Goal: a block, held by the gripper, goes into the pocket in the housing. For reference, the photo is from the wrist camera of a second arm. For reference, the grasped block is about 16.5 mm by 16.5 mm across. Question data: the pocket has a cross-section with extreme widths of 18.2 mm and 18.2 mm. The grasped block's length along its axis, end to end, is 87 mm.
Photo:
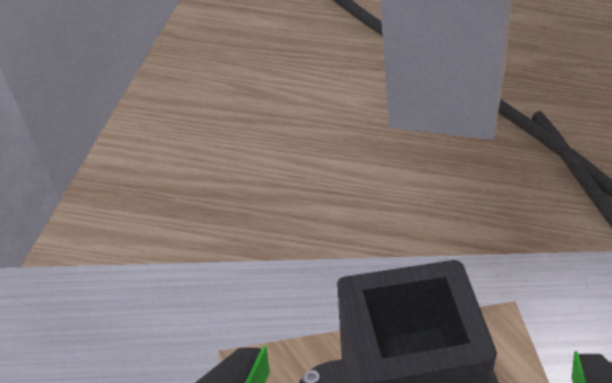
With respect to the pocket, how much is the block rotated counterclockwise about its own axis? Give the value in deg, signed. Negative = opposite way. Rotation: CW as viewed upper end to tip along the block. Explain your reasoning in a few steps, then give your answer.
Across its tip, its midline runs from [403, 97] to [493, 107]
Matched to the pocket, that would run from [404, 110] to [492, 94]
So it's rolled about 24° clockwise
Answer: -24
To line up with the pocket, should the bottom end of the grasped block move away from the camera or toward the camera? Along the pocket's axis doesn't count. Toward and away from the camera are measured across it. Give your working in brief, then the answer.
Tip at [448, 102], pocket at [415, 316]
Gap along the axis ≈ 45.6 mm
Pushed straight in, it lands at [431, 288]
Its miss has a component of 28.7 px away from the camera
Scale that way ≈ 3.69 px/mm
Offset = 28.7 / 3.69 = 7.8 mm
Answer: toward
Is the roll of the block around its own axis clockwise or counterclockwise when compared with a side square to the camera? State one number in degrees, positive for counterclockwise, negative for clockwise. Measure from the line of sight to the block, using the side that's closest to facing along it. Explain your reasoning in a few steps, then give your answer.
Across its tip, its midline runs from [403, 97] to [493, 107]
Square to the camera, that would run from [402, 101] to [494, 103]
So it's rolled about 8° clockwise
Answer: -8
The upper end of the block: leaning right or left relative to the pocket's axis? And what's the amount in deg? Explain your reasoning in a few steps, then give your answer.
Tip at [448, 102]
10 mm back along its center line: [449, 47]
If it were straight, that would be at [453, 44]
The difference has a component of 4.1 px left
At about 6.65 px/mm, that's 4.1 / 6.65 = 0.6 mm
Its upper end leans asin(0.6 / 10) = 3° that way, so its tip points right
Answer: left, 3°
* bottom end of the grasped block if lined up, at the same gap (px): [428, 131]
